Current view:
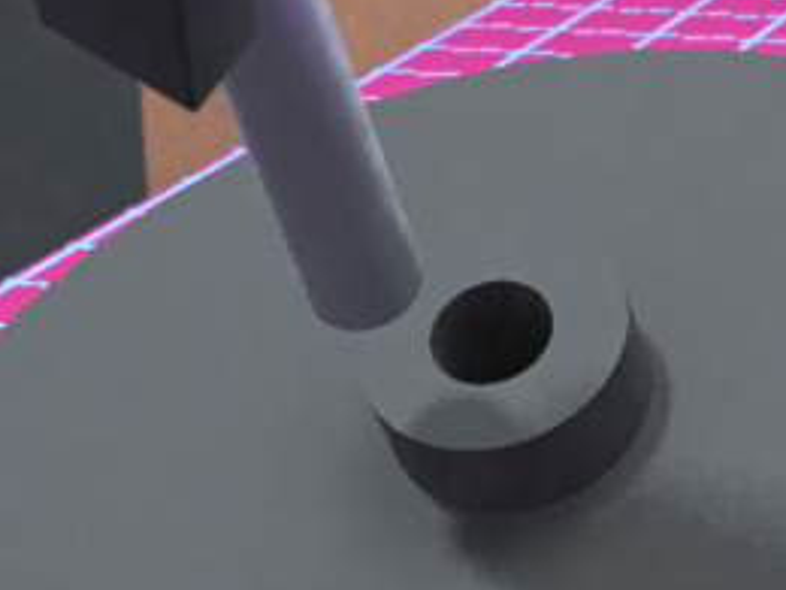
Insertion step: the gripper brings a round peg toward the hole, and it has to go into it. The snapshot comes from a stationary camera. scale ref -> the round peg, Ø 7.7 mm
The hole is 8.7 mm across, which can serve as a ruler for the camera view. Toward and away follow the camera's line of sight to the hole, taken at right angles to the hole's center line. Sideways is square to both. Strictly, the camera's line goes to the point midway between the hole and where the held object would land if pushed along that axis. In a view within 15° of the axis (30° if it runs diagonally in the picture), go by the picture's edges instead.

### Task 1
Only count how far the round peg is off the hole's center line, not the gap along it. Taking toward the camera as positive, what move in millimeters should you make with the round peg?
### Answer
-3.6 mm
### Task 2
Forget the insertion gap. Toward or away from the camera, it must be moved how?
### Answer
Away from the camera
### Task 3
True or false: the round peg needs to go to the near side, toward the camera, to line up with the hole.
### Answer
False
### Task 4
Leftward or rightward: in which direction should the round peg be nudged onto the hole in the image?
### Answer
Rightward
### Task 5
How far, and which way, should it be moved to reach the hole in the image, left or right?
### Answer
6.4 mm right
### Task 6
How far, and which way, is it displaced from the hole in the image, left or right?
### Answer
6.4 mm left
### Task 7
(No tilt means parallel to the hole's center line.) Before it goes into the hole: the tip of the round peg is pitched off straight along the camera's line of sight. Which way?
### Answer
Away from the lens
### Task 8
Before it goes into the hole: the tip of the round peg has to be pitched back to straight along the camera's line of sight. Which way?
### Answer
Toward the lens
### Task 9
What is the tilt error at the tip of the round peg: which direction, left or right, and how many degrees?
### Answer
Left, 2.3°
